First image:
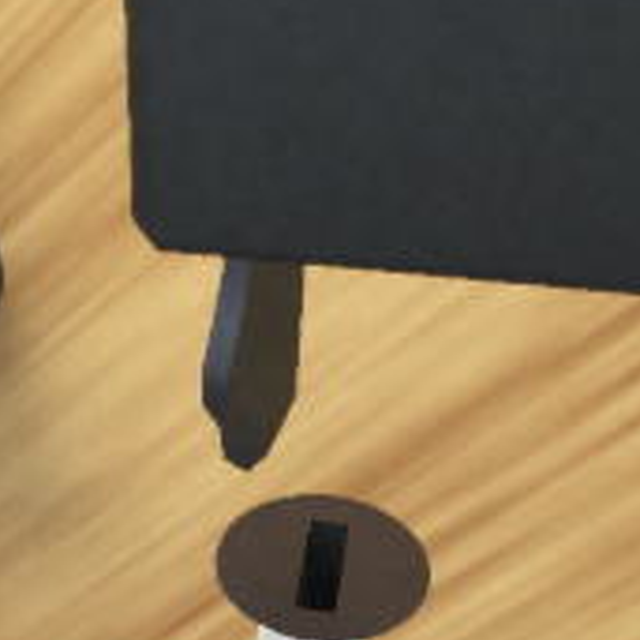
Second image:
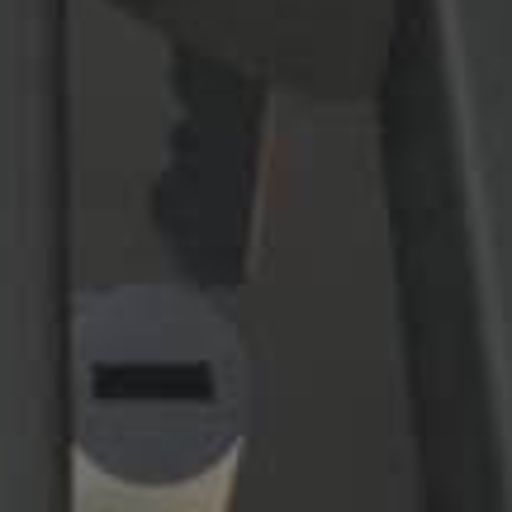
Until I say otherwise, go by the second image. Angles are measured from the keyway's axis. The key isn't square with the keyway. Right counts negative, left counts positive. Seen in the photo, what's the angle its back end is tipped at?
2.1°
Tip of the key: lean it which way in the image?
Left
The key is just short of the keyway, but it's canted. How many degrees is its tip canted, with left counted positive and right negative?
-2.1°
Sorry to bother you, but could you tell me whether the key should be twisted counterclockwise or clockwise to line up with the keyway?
Counterclockwise
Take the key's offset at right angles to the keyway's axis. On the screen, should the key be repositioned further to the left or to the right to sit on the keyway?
It should be repositioned further to the left.
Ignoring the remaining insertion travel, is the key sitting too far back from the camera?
Yes.
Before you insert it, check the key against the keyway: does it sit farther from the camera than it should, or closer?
Farther
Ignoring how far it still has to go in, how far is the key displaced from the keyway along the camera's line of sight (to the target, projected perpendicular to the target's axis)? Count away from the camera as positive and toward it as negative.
+6.0 mm
